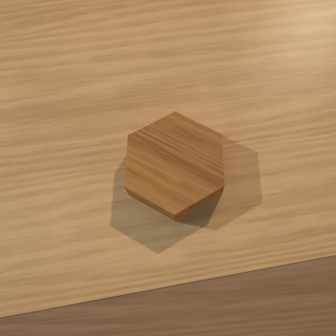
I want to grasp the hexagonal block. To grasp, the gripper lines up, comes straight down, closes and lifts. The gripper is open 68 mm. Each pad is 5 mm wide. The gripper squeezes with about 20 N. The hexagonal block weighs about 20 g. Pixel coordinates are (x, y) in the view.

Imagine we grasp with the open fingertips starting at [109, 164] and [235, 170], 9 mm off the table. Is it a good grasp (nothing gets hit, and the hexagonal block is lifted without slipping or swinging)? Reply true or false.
true
